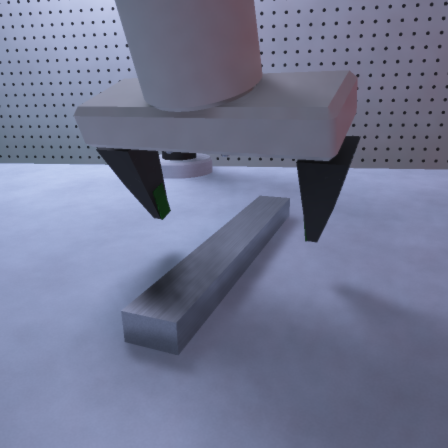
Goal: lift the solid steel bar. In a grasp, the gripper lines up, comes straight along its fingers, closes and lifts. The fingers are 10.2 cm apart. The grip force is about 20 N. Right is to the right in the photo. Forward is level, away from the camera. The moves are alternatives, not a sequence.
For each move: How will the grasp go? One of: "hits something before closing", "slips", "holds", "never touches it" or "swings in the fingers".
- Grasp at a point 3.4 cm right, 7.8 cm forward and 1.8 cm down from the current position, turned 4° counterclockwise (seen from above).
swings in the fingers
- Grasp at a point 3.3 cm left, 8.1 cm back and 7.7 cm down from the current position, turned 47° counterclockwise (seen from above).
hits something before closing
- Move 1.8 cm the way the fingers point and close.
holds
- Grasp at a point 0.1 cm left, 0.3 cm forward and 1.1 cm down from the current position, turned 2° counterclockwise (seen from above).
holds
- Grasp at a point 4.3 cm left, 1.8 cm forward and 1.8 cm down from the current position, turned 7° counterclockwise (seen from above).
hits something before closing
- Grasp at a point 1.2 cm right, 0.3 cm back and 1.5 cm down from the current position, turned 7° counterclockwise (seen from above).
holds
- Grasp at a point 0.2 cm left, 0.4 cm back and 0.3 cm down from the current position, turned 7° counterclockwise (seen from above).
never touches it
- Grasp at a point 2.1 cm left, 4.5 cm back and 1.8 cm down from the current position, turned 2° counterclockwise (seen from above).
swings in the fingers
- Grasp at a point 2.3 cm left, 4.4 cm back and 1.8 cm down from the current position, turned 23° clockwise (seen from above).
swings in the fingers
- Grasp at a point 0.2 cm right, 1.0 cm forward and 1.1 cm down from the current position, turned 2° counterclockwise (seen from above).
holds
